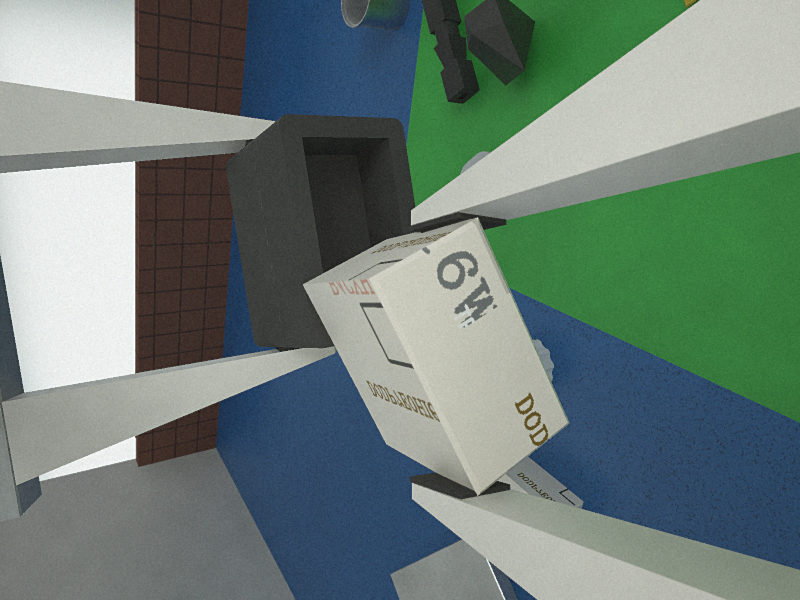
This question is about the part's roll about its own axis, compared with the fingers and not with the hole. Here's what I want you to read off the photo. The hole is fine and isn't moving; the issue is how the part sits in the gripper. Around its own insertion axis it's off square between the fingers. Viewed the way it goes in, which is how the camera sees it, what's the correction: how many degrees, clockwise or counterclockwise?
29.9 degrees clockwise
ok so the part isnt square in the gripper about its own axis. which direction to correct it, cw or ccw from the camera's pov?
cw
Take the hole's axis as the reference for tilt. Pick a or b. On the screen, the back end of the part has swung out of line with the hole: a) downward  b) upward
a
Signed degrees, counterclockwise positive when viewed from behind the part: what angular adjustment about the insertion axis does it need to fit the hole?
-19.8
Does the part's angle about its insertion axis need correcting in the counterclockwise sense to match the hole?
No.
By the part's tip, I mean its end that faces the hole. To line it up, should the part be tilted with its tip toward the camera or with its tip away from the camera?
Tilt it 9.7° with its tip toward the camera.
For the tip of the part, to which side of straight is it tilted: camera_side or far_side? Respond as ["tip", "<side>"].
["tip", "far_side"]
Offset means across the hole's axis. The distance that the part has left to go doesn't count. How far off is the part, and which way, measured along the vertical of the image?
32.1 mm toward the bottom
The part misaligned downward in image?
Yes
